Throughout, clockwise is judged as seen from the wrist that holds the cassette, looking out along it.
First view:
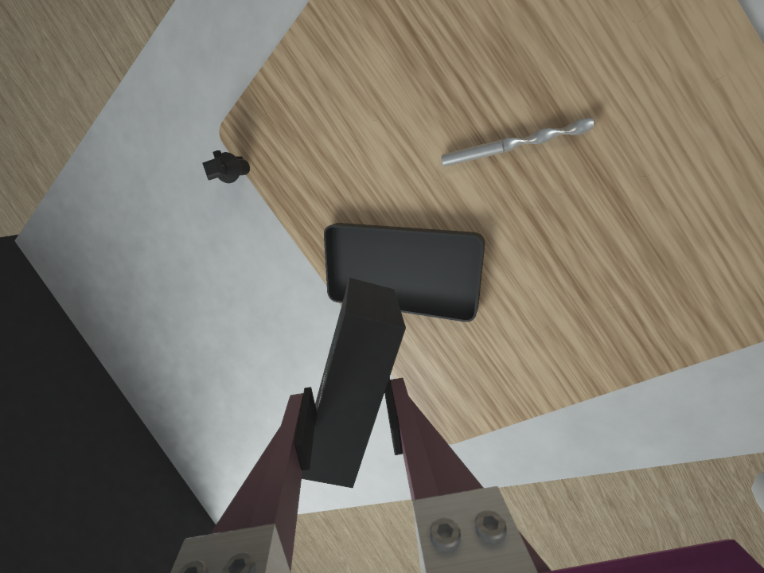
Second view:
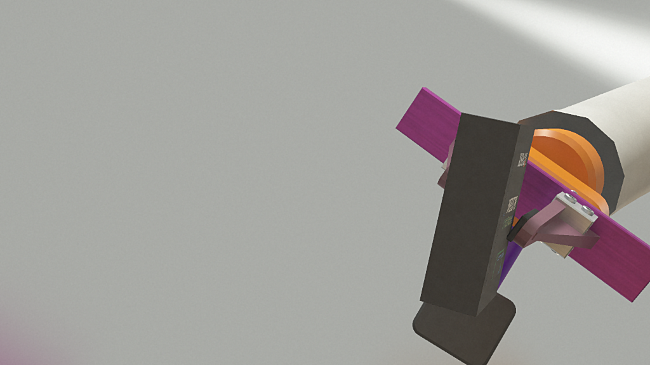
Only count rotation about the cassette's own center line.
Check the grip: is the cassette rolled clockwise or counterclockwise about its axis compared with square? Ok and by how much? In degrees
Clockwise, 23 deg
